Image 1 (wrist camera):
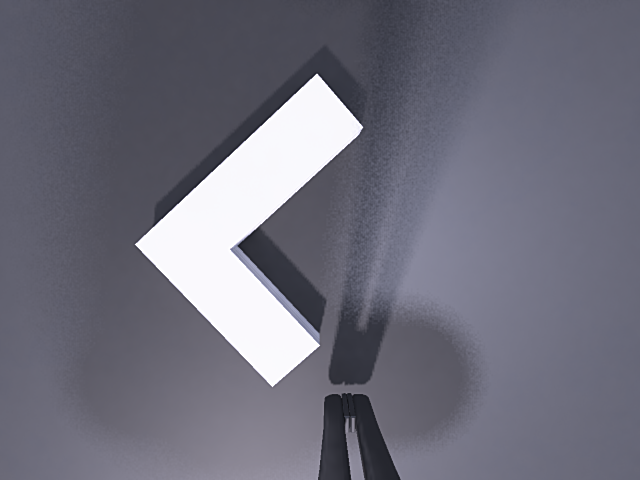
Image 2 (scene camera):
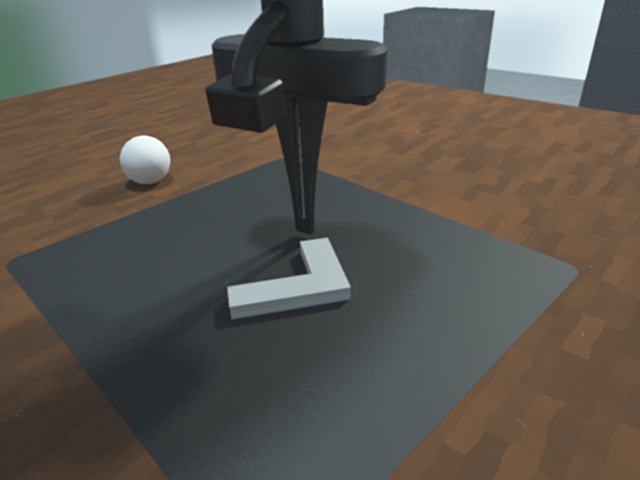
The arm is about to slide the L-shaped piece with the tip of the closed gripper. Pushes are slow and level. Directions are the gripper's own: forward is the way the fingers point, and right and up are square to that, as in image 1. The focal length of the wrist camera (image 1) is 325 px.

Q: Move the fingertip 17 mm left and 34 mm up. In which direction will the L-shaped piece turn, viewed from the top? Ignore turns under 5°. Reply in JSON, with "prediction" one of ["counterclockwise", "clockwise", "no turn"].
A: {"prediction": "no turn"}

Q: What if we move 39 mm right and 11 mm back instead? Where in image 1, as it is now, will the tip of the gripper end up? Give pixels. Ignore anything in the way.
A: (463, 417)

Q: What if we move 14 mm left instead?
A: (309, 400)
